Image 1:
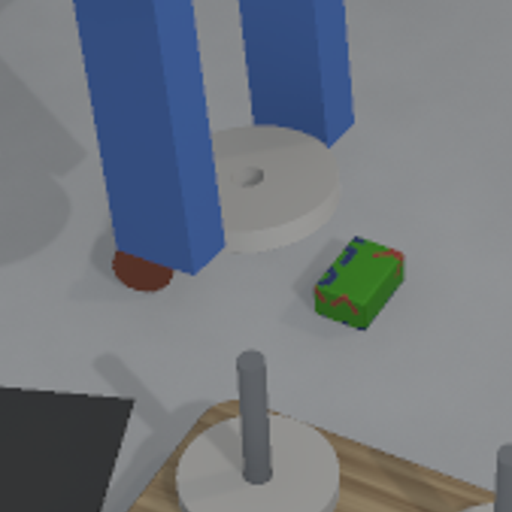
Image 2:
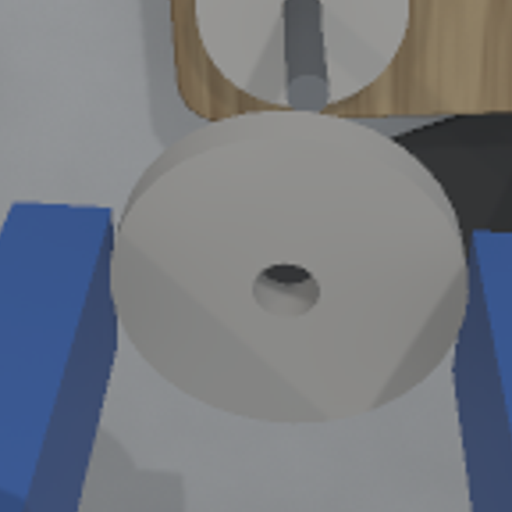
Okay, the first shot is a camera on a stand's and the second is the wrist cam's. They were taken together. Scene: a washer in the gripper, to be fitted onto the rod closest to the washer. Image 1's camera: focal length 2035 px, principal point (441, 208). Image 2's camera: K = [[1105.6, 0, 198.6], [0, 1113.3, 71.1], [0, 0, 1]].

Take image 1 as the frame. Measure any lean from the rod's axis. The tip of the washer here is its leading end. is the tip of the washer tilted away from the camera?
no
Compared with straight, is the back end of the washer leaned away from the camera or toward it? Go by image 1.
Away from the camera
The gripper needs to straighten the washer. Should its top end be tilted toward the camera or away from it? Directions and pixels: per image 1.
toward
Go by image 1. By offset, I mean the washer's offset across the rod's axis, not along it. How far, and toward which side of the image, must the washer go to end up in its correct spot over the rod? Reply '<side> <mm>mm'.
left 1.9mm
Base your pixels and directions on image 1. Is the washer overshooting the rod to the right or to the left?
right
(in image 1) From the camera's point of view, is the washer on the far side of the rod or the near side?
The far side
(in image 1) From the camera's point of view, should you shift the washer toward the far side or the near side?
The near side
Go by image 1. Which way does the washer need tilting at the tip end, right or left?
Left
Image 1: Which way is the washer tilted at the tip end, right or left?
Right
